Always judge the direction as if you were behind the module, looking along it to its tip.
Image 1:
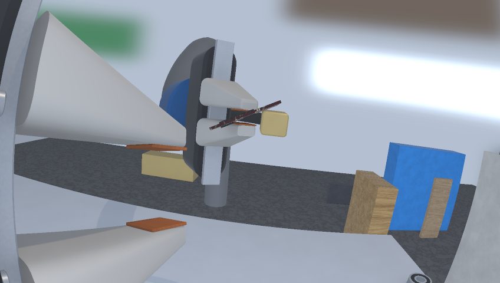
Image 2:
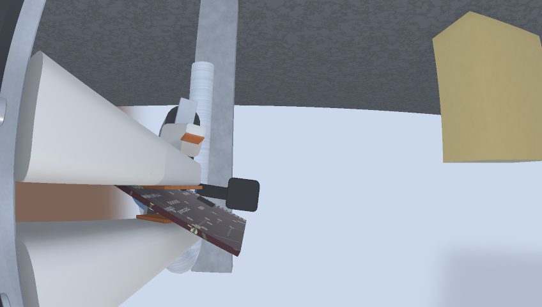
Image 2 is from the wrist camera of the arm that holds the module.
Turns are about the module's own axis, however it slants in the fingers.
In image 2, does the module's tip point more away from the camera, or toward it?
away
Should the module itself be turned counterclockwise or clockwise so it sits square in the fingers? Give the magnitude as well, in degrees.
counterclockwise, 27°
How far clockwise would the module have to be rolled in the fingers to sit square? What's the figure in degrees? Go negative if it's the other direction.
-27
